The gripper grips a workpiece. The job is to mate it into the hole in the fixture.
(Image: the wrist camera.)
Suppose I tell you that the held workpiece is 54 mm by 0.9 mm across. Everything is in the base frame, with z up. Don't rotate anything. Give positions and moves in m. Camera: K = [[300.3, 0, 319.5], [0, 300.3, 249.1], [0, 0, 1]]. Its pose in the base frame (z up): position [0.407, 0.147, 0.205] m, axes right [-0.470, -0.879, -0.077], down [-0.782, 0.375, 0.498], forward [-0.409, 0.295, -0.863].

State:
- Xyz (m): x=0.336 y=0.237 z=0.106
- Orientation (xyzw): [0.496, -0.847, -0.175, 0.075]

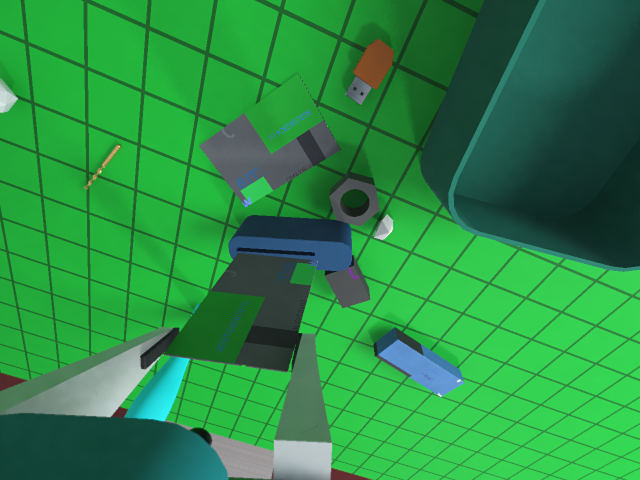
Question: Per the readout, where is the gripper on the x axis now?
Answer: 0.336
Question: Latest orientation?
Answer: [0.496, -0.847, -0.175, 0.075]
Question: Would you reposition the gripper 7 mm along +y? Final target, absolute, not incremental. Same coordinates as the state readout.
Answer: x=0.336 y=0.244 z=0.106
